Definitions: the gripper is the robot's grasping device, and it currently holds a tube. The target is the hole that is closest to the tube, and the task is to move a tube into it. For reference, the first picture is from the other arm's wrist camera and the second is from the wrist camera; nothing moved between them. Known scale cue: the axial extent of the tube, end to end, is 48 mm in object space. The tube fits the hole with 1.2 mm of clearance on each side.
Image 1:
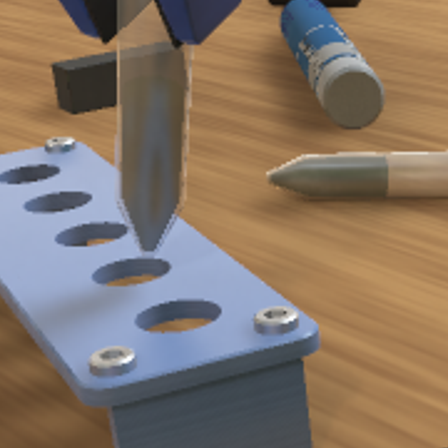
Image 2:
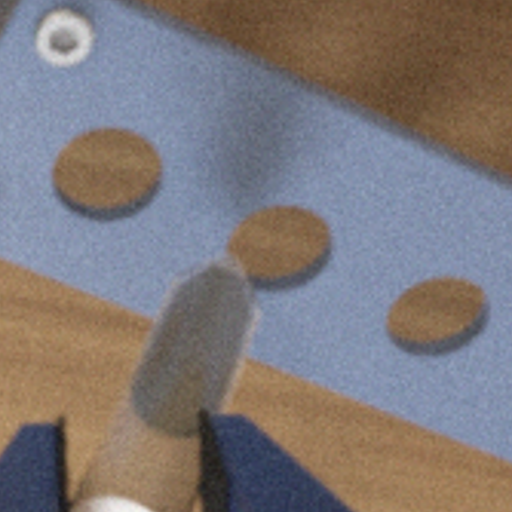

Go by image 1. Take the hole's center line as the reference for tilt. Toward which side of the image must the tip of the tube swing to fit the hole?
Right
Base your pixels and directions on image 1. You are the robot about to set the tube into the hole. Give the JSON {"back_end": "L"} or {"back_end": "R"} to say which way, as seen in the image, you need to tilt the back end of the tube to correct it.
{"back_end": "L"}
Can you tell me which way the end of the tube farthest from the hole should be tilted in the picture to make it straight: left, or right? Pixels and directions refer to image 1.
Left
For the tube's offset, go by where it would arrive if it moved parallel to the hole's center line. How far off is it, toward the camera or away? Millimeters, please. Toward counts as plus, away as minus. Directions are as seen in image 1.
+6 mm
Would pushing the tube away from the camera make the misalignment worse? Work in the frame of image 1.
No
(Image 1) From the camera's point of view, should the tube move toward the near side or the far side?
Toward the far side.
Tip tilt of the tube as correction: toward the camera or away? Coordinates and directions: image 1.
As correction, the tip should be tilted 17° toward the camera.
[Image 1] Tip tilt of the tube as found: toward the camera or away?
As found, the tip is tilted 17° away from the camera.
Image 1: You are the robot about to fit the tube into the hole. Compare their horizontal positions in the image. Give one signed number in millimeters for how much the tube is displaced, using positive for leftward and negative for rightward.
-3 mm
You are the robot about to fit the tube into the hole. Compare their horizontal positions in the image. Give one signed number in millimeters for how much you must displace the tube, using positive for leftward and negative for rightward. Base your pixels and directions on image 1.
+3 mm
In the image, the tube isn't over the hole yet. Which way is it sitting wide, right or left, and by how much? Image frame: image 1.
Right, 3 mm
